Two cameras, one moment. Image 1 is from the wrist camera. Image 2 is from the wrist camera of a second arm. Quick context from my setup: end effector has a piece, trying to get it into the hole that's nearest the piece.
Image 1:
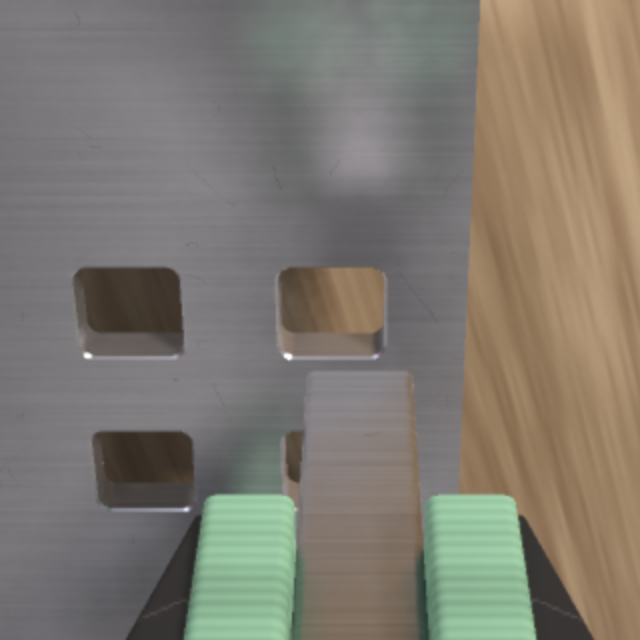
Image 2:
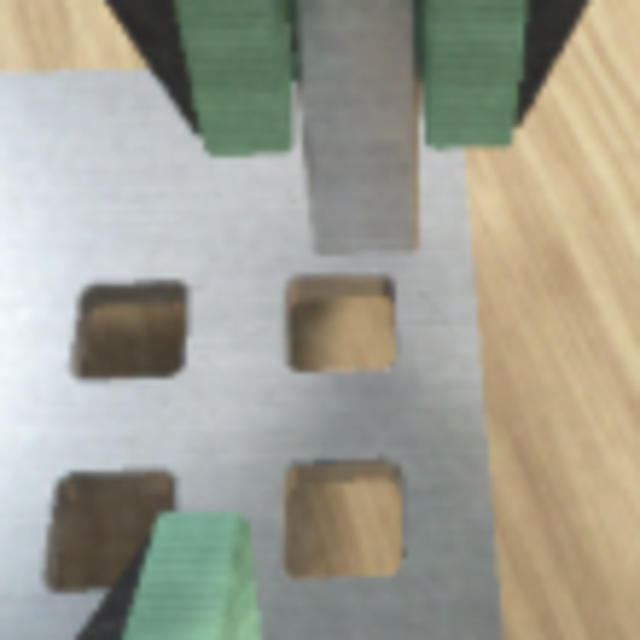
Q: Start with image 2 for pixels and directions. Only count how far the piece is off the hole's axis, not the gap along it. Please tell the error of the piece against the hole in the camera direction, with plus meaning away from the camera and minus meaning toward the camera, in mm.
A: +0.9 mm
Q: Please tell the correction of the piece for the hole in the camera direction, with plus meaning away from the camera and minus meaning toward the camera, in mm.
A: -0.9 mm
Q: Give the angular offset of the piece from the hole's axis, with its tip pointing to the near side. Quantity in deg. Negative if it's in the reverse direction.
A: 1
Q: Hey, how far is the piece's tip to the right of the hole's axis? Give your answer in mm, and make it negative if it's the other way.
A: 2.9
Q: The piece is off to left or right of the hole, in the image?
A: Right
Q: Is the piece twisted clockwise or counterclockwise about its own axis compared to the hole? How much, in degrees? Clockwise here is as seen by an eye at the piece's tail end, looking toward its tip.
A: 0°
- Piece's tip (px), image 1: (359, 414)
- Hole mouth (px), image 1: (331, 314)
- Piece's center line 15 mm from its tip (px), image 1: (359, 530)
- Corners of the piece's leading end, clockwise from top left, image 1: (306, 370), (413, 370), (411, 456), (308, 456)
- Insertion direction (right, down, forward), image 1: [0.00, -0.46, 0.89]
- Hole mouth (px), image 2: (339, 321)
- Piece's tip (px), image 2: (364, 210)
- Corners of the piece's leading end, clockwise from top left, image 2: (311, 171), (414, 168), (419, 252), (311, 255)
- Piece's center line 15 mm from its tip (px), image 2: (359, 100)
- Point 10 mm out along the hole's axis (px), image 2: (335, 266)
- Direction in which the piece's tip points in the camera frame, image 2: [-0.03, 0.62, 0.79]
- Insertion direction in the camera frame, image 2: [-0.03, 0.60, 0.80]
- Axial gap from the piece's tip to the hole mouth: 17.3 mm
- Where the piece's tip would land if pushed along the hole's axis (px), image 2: (368, 311)
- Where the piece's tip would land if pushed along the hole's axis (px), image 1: (359, 305)
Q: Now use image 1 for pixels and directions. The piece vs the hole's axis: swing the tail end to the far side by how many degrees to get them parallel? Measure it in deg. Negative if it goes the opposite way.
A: 1
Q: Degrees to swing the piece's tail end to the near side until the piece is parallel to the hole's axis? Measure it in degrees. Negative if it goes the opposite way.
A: -1
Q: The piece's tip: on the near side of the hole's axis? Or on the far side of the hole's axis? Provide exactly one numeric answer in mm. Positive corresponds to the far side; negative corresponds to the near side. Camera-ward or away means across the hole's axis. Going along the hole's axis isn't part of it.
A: -1.1
